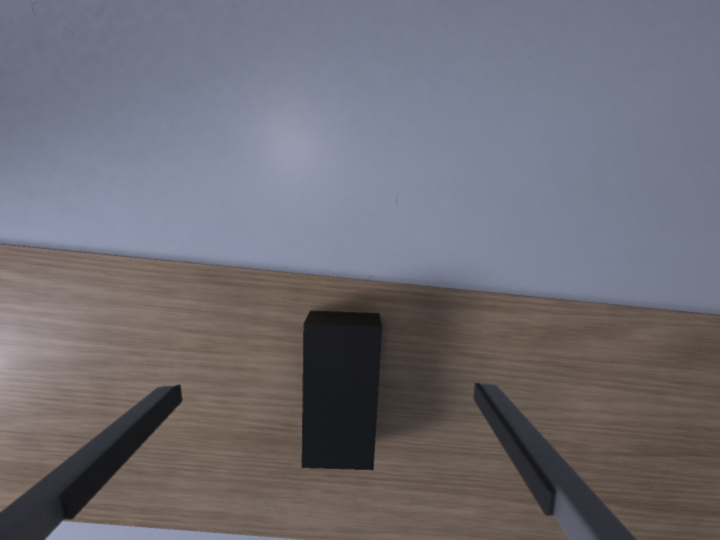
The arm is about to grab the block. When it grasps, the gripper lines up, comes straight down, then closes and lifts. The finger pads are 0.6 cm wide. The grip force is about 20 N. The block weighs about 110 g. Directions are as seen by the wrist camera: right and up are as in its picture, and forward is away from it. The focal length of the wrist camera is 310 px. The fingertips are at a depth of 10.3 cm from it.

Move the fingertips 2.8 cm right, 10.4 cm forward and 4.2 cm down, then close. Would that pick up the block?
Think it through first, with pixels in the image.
Open fingertips: (313, 394) and (458, 393)
Their height above the table: 1.5 cm
Way in: a finger hits the block at (308, 408).
Answer: No.
